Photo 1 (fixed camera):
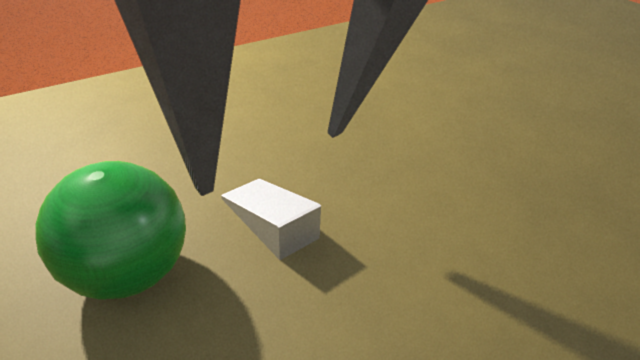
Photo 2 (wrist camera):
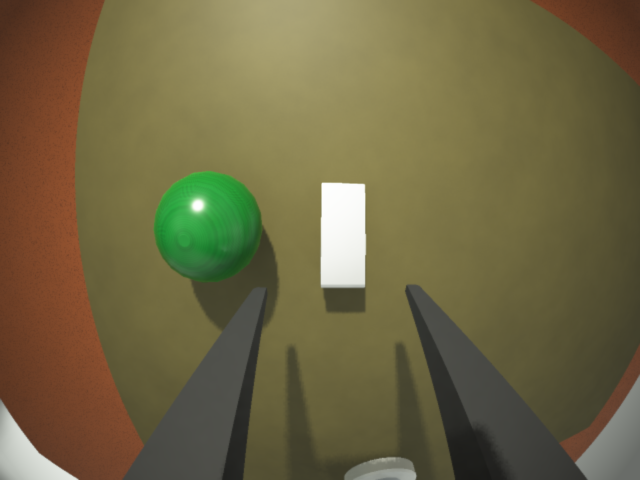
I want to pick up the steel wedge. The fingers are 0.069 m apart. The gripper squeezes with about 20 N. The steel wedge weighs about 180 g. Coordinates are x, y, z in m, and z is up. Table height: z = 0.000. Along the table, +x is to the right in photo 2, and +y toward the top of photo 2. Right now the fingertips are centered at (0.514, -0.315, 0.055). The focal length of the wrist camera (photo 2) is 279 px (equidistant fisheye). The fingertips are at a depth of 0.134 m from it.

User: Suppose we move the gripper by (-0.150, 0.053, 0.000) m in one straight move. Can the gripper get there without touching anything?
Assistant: No.

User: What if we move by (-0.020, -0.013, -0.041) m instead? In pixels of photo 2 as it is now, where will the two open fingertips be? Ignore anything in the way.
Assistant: (249, 281) and (355, 281)

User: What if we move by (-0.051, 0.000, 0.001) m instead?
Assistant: (174, 287) and (303, 290)

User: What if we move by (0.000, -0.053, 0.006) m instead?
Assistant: (273, 379) and (396, 375)

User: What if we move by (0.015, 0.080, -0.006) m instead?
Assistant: (297, 121) and (439, 127)

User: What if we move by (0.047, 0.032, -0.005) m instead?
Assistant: (364, 224) and (487, 225)

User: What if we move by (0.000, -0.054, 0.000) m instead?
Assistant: (275, 373) and (393, 369)

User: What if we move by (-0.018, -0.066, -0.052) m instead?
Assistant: (261, 339) and (352, 339)
